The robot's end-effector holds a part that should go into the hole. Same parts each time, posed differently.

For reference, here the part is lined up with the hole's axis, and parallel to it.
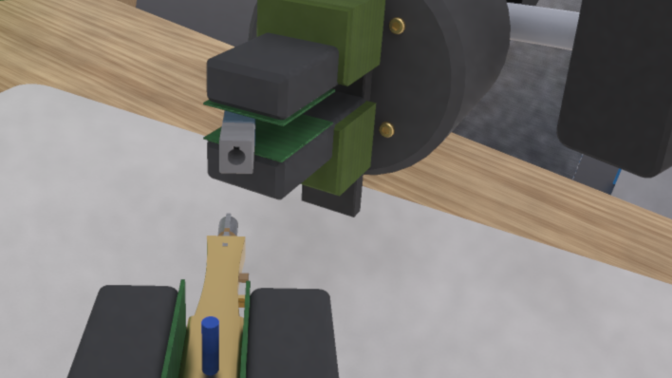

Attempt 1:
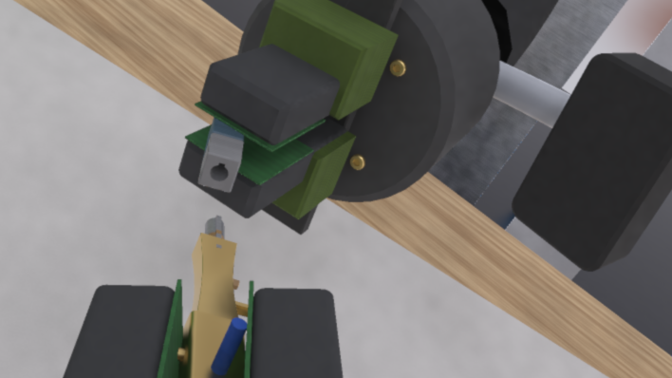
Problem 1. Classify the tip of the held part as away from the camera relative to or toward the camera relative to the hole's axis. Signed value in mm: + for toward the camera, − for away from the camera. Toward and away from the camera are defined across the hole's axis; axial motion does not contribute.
3.1

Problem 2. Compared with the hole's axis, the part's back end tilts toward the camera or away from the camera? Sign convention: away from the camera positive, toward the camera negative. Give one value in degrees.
-5

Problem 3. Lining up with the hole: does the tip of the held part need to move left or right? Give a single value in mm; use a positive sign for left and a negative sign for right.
0.9

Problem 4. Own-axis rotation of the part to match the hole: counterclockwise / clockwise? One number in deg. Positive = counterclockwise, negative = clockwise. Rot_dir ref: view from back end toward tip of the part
5

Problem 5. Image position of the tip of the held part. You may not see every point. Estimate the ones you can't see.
(214, 225)

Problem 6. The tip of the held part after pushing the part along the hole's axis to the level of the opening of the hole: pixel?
(224, 162)

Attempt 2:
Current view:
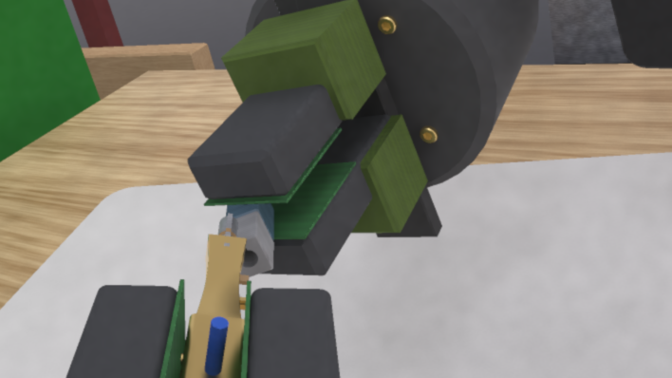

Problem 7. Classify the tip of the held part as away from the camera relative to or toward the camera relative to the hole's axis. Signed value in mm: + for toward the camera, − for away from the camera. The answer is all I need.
9.3

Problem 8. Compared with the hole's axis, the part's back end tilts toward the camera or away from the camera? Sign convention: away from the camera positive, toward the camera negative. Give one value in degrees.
0

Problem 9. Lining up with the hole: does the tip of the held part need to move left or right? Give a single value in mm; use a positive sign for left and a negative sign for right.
-4.3

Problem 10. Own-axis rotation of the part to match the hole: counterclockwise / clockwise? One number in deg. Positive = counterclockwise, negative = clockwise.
31

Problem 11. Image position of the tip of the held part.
(228, 223)

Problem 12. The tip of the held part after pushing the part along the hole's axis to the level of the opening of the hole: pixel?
(229, 217)

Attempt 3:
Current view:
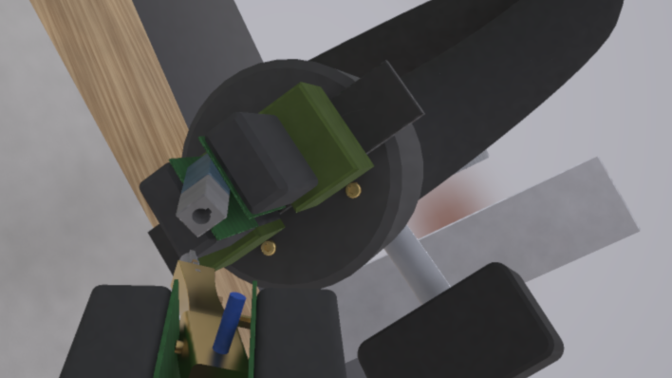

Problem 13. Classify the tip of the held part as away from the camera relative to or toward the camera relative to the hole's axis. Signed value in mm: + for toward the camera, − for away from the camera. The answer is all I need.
2.9

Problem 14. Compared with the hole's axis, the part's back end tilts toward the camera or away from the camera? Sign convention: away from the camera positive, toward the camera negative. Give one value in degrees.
-16

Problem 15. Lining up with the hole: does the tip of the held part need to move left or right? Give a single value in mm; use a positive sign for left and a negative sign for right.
-0.8

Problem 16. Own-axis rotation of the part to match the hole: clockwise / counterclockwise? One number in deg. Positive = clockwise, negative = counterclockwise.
32

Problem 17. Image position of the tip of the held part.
(188, 261)

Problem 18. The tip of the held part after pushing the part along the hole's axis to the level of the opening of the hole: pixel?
(199, 204)

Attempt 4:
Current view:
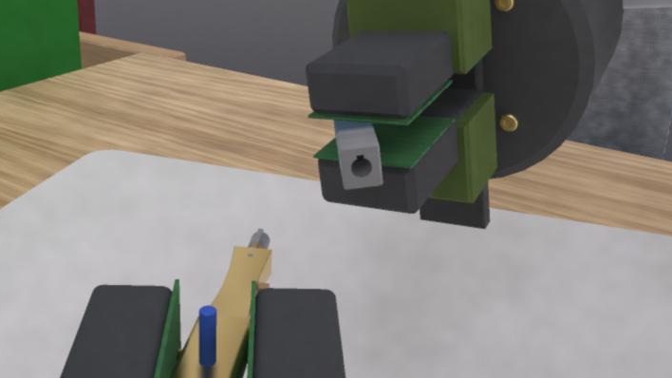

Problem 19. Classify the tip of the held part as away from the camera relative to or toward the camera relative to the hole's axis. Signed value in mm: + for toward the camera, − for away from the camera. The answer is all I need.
-11.4

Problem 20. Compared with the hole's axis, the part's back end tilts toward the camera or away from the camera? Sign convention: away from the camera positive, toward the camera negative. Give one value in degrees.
-3

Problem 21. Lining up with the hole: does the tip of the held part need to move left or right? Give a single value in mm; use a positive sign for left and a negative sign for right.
-20.9

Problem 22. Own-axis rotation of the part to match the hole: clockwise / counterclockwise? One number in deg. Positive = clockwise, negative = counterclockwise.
-10

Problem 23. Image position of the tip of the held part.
(260, 239)

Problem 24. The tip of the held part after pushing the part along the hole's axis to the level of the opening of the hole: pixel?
(261, 225)

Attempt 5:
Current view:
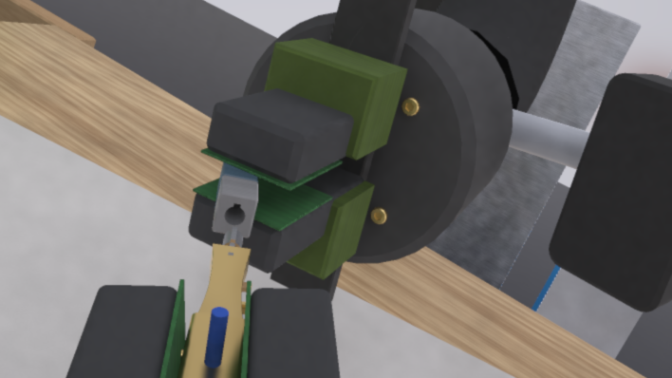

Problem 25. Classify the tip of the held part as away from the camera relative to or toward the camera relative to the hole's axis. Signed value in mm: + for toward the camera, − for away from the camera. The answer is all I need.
-1.8

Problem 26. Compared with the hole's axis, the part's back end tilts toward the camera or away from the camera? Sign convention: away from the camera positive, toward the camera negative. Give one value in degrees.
1

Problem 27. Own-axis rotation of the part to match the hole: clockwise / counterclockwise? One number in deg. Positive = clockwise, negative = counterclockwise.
4

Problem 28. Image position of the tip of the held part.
(233, 237)

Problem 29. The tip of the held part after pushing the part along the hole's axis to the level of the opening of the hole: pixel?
(234, 223)

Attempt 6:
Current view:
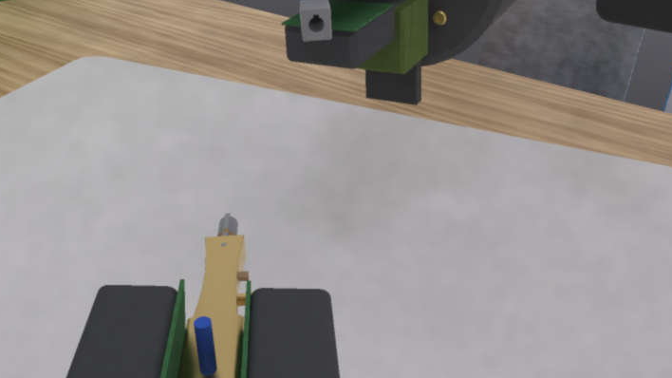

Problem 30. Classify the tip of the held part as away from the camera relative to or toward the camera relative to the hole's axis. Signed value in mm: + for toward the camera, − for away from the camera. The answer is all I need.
-21.7

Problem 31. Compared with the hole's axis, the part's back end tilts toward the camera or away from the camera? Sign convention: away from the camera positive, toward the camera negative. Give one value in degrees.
0

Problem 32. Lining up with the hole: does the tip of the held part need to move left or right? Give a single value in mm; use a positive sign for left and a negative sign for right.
-20.4

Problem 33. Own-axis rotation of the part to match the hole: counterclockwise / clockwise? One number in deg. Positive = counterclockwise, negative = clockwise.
1

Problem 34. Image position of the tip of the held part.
(228, 223)

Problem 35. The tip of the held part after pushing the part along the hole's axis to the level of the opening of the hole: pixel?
(242, 100)
